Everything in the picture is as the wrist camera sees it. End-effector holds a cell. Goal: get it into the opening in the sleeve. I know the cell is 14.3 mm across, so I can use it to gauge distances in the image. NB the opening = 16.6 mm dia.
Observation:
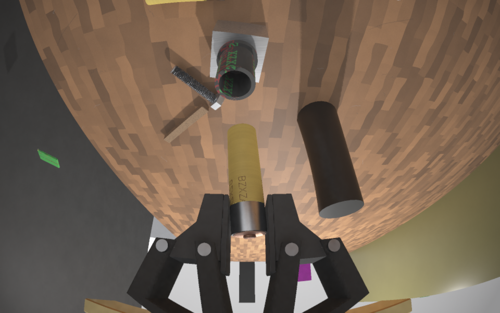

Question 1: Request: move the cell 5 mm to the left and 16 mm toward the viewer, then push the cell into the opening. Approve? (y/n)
No. Swing the cell's back end 5° to the left and 4° toward the viewer, pivoting on its tip. Then make that move, and slide it straight in.
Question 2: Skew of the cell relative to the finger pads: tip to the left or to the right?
left
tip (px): (241, 132)
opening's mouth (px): (235, 84)
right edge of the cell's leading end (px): (255, 132)
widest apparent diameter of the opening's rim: 33 px
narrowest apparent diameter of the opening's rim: 27 px
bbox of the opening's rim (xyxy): [218, 70, 251, 97]
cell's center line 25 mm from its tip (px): (245, 177)
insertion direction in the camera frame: [0.00, -0.79, 0.61]
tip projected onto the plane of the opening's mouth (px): (242, 108)
